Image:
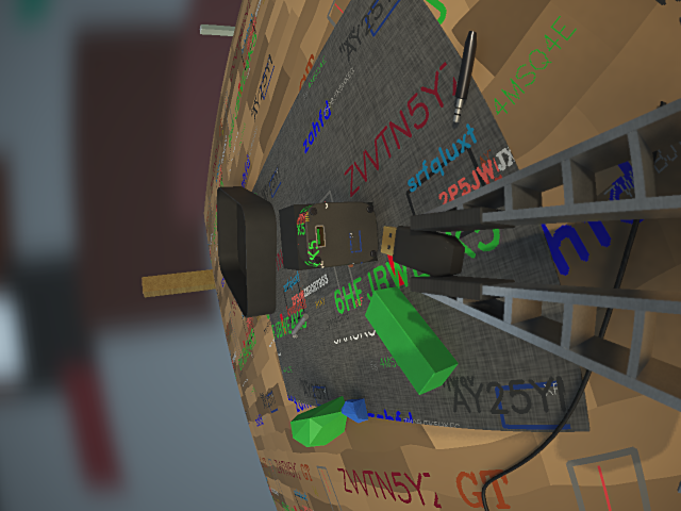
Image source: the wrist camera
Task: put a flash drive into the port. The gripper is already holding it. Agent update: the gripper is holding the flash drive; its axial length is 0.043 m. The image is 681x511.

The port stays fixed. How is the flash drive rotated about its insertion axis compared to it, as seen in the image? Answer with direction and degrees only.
clockwise 5.5 degrees
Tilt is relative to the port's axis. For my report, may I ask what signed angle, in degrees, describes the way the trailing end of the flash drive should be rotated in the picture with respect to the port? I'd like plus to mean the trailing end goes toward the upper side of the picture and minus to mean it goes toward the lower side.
+11.7°
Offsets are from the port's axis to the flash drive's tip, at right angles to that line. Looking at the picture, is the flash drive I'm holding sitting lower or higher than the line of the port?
lower
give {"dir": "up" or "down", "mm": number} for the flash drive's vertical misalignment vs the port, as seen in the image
{"dir": "down", "mm": 4.2}
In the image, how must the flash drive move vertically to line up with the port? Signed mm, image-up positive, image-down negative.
+4.2 mm
